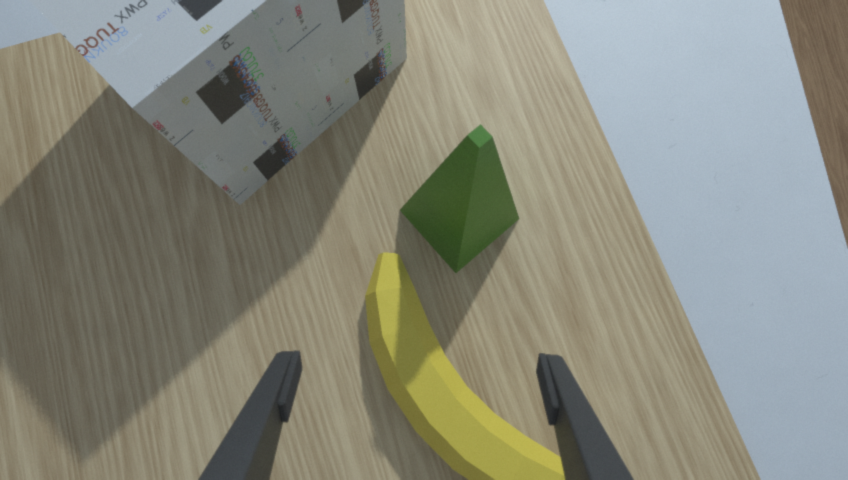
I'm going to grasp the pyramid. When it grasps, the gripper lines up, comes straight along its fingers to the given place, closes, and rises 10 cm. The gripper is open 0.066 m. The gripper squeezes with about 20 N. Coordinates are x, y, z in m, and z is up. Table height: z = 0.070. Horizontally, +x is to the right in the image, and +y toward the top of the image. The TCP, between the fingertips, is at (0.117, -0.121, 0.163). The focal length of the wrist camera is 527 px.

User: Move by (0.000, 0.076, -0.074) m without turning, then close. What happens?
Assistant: A finger hits the pyramid on the way in.

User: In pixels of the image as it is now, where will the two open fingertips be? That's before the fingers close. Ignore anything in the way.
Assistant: (347, 188) and (493, 190)

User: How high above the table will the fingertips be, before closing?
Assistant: 0.018 m

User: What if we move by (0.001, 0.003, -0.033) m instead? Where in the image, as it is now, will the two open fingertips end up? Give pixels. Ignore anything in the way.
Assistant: (325, 351) and (517, 353)

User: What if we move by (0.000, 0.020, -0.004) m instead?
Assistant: (308, 291) and (530, 293)

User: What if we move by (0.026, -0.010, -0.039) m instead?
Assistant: (400, 388) and (589, 391)

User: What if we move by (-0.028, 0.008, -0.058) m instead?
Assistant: (263, 341) and (433, 343)
